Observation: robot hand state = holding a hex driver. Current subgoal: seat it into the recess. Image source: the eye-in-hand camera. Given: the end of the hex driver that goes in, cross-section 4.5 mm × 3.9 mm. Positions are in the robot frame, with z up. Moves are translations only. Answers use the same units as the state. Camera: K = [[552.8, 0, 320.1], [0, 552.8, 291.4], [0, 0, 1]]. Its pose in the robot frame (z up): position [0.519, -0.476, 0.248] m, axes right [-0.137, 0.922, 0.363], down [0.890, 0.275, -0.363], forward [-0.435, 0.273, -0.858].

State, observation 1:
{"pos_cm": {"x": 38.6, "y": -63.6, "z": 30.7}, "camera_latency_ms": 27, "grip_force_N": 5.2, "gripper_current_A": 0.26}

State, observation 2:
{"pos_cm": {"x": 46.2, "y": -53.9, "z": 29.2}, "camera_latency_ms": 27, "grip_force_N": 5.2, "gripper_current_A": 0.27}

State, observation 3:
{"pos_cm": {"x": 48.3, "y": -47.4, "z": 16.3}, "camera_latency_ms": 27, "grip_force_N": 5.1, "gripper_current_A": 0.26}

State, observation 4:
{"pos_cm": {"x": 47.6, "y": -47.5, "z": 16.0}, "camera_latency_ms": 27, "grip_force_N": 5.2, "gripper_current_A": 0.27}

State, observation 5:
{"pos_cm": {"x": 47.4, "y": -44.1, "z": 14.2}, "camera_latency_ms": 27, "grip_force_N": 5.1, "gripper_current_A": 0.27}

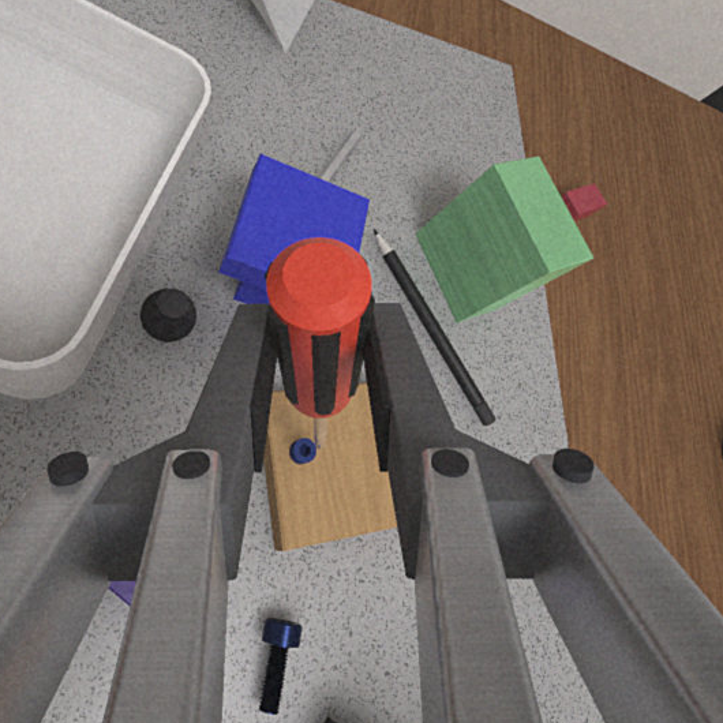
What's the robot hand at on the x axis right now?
47.4

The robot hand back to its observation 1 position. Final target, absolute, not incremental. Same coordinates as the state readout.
{"x": 38.6, "y": -63.6, "z": 30.7}

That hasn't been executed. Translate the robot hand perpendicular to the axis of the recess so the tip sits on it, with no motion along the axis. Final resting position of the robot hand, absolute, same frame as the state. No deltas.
{"x": 47.4, "y": -44.1, "z": 14.2}

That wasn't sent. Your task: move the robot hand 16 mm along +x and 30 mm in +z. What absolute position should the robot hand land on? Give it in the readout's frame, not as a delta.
{"x": 49.0, "y": -44.1, "z": 17.2}

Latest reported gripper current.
0.27 A
